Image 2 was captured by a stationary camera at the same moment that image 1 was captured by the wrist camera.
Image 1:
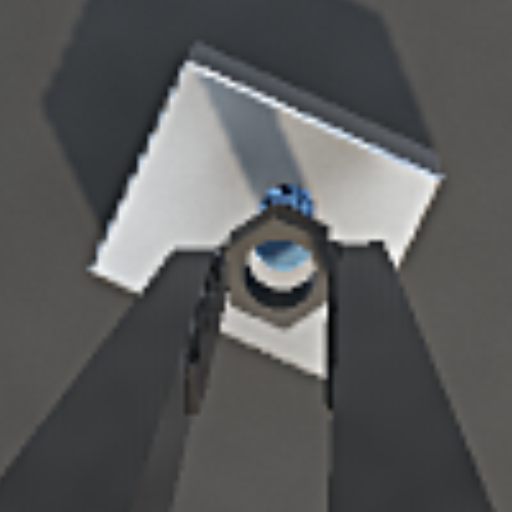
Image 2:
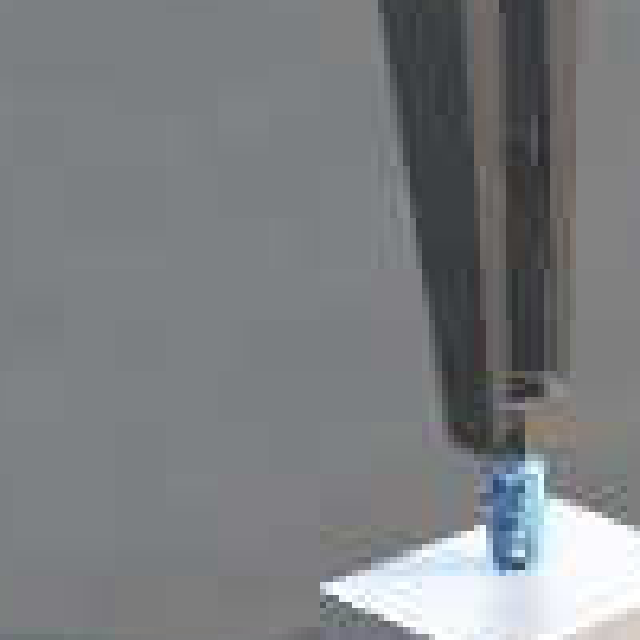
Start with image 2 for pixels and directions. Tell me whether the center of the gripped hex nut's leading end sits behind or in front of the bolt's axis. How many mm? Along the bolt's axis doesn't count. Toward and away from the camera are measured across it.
0.1 mm in front

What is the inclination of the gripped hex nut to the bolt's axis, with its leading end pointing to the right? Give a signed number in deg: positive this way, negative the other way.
0
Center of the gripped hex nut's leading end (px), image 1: (282, 255)
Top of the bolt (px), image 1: (283, 243)
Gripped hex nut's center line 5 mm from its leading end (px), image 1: (279, 274)
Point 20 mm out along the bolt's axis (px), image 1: (270, 325)
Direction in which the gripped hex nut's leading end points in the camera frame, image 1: [0.04, -0.14, 0.99]
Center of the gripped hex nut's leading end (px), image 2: (514, 439)
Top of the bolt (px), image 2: (512, 462)
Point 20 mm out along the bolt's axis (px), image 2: (500, 265)
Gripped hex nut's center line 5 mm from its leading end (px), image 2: (511, 391)
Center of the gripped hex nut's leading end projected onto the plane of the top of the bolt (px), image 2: (516, 462)
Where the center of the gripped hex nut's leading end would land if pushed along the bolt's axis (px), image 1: (283, 246)

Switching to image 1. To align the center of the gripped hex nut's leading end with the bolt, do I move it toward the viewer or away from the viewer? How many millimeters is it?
0.3 mm toward
